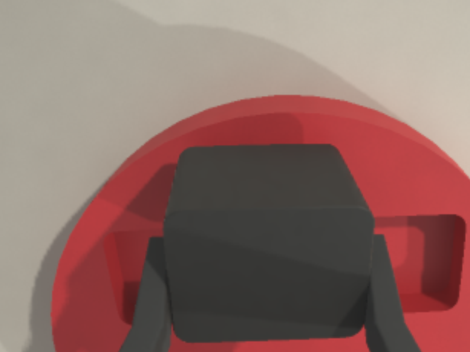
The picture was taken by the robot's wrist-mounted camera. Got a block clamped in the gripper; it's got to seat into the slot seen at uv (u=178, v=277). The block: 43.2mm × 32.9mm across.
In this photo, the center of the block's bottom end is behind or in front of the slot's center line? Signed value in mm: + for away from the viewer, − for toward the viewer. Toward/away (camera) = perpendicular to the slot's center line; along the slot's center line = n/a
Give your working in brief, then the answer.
Leading end at [260, 201], slot at [178, 277]
Gap along the axis ≈ 7.4 mm
Pushed straight in, it lands at [261, 191]
Its miss has a component of 101.0 px toward the viewer
Scale that way ≈ 3.04 px/mm
Offset = 101.0 / 3.04 = 33.2 mm
Final answer: -33.2
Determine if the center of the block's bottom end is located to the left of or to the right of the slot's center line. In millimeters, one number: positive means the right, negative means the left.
+18.6
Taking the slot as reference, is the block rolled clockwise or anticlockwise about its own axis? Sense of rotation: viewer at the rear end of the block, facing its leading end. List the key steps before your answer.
Across its leading end, its midline runs from [181, 203] to [338, 199]
Matched to the slot, that would run from [181, 208] to [338, 195]
So it's rolled about 4° clockwise
Final answer: Clockwise
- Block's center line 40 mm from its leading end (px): [269, 276]
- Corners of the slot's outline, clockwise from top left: [100, 232], [245, 223], [254, 320], [121, 325]
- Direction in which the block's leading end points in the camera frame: [-0.04, -0.53, 0.85]
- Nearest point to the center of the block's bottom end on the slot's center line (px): [175, 289]
